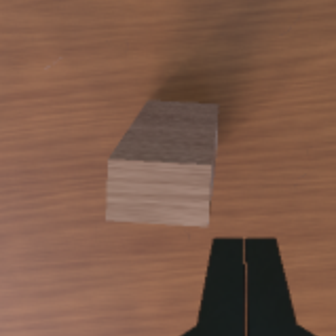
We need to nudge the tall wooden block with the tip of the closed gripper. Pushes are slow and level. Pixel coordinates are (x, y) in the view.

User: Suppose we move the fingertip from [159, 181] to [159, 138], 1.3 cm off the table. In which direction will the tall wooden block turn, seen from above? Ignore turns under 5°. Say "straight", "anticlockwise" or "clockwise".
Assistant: clockwise
